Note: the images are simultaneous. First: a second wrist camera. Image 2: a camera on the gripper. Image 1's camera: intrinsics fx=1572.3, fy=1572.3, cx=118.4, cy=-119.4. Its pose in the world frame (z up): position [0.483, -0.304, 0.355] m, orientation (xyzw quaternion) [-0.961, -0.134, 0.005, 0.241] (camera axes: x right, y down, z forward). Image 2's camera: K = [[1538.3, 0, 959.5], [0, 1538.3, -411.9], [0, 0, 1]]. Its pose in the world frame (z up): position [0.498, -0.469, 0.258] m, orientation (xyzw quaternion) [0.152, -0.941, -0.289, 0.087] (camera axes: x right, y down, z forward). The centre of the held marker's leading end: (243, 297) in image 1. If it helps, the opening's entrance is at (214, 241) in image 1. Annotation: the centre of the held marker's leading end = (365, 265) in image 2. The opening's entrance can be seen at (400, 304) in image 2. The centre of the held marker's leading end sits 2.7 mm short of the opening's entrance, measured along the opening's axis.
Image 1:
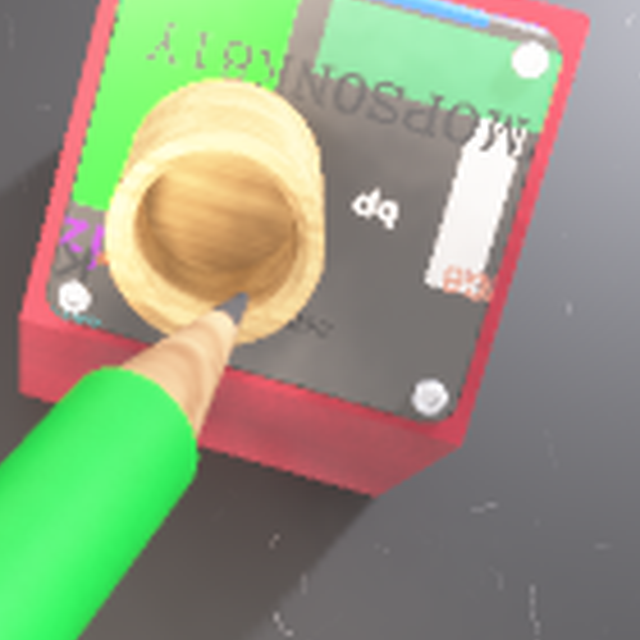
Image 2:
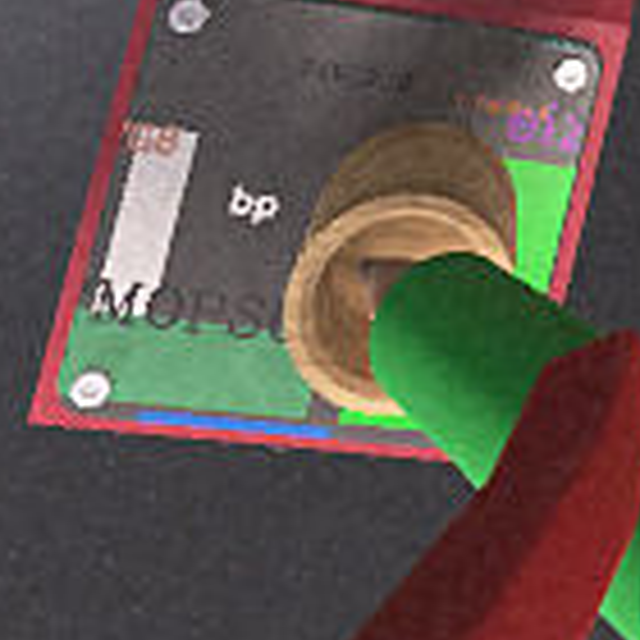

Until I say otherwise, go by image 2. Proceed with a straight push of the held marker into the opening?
No. Swing the held marker's rear end 18° to the left and 12° further from the camera, pivoting on its leading end. Shift the held marker 6 mm to the right and 6 mm further from the camera. Then guide it straight in.
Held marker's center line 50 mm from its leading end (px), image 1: (84, 491)
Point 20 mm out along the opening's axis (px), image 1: (206, 293)
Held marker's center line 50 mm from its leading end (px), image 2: (477, 355)
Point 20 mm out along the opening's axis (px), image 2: (387, 368)
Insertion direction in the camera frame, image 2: [-0.26, 0.01, 0.97]
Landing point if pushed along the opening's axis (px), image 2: (367, 257)
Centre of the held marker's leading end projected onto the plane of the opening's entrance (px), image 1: (244, 290)
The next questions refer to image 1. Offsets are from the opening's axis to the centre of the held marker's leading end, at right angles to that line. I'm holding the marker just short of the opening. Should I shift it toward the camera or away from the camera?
I should shift it toward the camera.
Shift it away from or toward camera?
Toward
